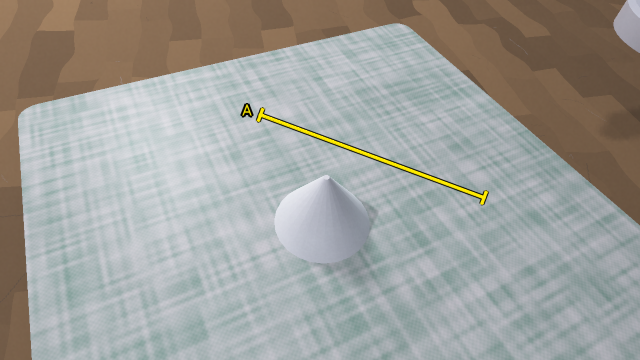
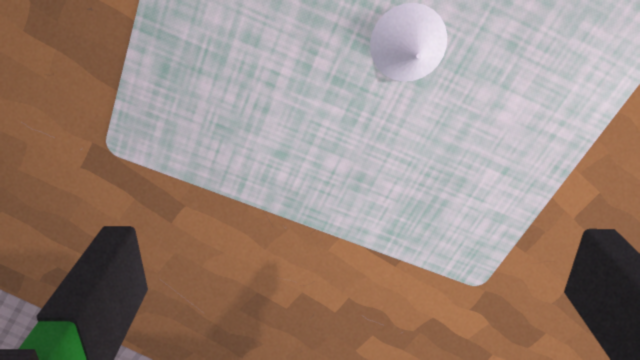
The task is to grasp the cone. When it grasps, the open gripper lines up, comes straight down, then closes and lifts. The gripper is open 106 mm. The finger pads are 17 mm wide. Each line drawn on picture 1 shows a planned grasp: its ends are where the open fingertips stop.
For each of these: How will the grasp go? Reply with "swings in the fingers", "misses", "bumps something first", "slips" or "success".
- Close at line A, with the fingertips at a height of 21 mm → misses
